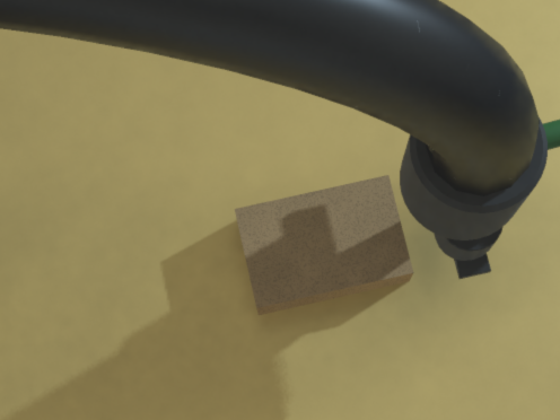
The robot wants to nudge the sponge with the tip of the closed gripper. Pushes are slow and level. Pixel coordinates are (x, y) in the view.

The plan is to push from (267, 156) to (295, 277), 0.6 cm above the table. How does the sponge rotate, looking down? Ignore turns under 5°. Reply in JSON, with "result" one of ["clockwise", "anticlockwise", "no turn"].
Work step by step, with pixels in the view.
In the view, it goes mostly down.
The center of mass is at (323, 245).
The push's line passes left of the center of mass.
Pushing down, left of the center of mass, turns it counterclockwise.
Answer: {"result": "anticlockwise"}
